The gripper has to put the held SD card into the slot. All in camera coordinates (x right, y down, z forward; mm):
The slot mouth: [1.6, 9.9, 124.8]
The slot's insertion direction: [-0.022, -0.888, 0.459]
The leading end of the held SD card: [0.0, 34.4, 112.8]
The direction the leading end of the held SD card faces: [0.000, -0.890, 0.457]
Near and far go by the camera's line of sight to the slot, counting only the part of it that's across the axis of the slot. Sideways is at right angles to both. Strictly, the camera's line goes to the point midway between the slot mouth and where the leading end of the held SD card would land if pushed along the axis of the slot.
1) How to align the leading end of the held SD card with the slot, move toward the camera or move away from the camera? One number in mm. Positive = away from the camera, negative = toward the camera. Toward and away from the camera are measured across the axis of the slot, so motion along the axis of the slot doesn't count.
-0.5
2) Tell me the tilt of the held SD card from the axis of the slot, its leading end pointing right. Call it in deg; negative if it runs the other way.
1
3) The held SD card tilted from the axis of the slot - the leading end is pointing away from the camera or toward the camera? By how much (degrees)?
0°
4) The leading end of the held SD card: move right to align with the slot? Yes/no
Yes
